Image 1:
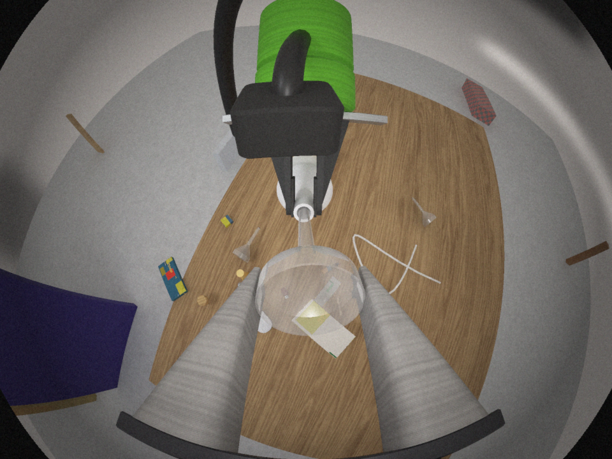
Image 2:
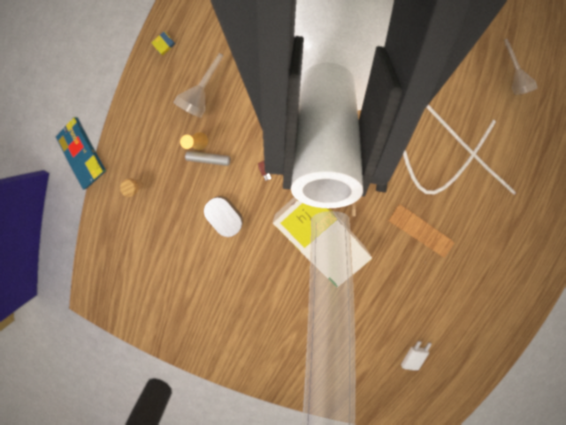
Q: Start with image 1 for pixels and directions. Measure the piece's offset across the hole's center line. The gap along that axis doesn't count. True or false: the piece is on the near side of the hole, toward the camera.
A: True

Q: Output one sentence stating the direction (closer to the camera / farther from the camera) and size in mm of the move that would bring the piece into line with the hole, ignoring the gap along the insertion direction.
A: Move it 4.0 mm farther from the camera.

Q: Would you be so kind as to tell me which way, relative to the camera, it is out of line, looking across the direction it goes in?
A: Toward the camera

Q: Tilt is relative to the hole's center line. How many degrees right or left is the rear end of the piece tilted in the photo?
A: 3° right.
